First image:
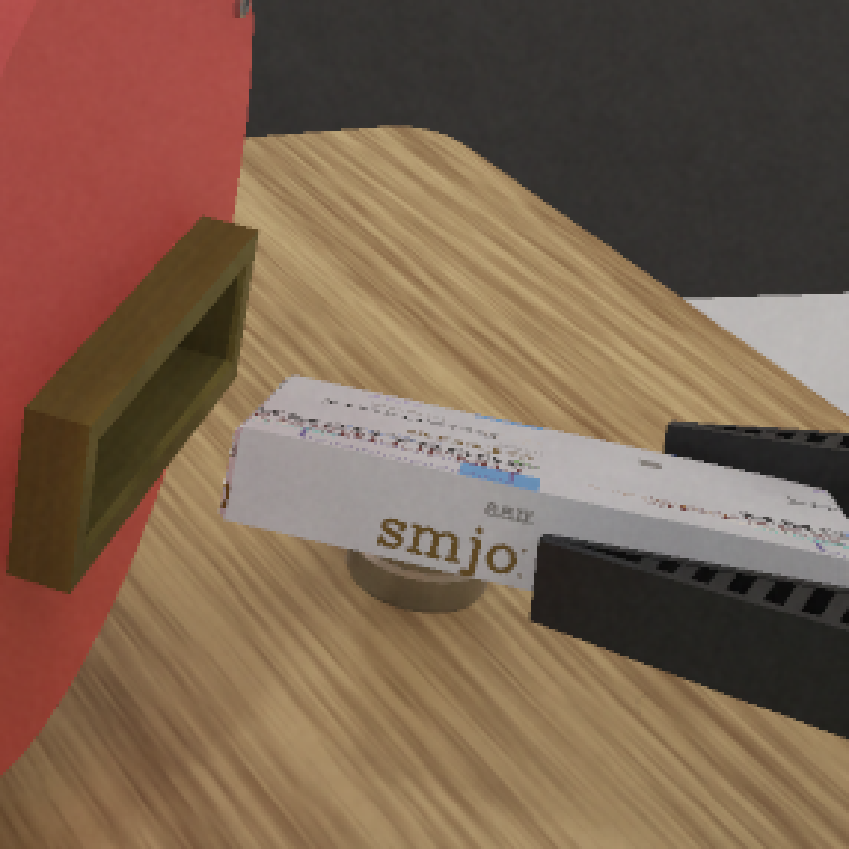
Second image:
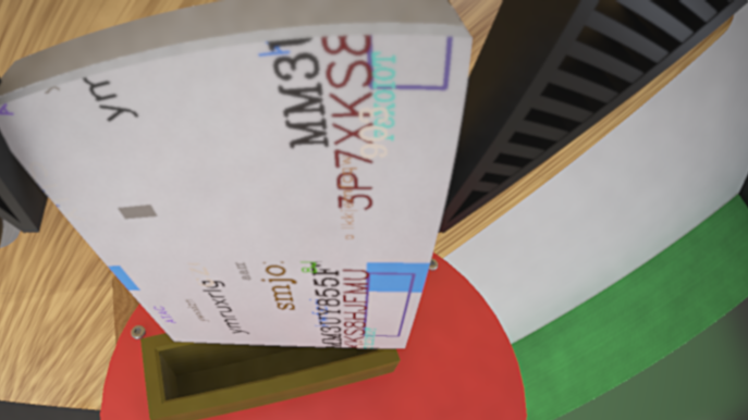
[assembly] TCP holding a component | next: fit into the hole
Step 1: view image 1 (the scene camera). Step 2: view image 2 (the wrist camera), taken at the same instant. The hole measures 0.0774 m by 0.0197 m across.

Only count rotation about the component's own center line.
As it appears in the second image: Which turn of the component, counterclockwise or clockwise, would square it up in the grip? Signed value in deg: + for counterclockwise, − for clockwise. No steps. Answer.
8
